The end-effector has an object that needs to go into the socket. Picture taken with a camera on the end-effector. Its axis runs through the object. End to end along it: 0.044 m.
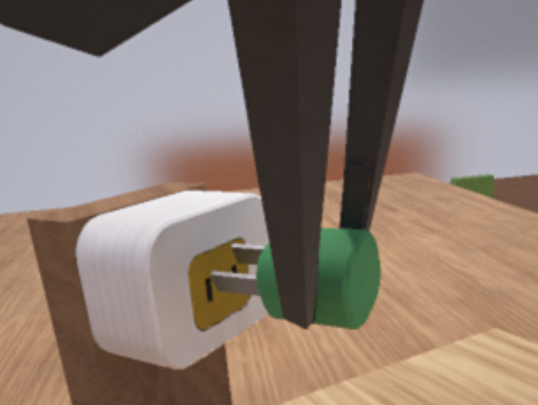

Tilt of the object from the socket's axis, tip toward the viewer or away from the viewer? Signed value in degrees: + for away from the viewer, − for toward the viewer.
-3
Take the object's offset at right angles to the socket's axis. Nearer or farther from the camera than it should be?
nearer
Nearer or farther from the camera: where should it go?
farther
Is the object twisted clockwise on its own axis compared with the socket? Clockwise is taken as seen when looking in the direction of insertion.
no
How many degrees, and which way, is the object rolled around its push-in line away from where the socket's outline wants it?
22° counterclockwise.
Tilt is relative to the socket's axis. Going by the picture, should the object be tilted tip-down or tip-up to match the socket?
tip-up
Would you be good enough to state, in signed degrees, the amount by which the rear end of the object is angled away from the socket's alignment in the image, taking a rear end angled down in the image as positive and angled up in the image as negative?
-2°
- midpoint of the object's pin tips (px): (224, 266)
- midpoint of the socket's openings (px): (222, 283)
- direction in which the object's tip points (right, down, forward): [-0.88, -0.12, 0.46]
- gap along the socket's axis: 1.7 mm
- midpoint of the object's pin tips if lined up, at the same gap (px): (227, 283)
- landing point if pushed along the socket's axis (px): (219, 266)
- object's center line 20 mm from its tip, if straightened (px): (282, 274)
